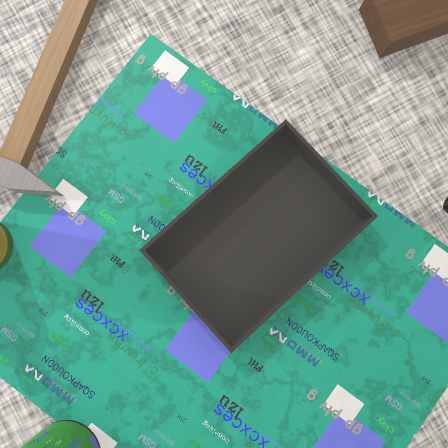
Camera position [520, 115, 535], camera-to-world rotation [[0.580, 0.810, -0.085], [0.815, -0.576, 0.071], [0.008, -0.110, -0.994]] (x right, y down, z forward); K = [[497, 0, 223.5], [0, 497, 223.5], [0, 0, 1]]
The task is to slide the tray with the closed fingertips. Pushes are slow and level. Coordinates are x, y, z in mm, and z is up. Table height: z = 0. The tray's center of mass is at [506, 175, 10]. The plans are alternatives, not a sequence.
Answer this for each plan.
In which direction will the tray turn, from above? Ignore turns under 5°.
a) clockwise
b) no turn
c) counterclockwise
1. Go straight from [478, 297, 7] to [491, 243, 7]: b
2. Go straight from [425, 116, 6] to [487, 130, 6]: c
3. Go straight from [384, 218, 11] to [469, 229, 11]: a
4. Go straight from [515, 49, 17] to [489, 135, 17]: a
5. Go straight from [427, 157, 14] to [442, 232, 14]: a
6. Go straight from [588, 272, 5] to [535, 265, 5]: c
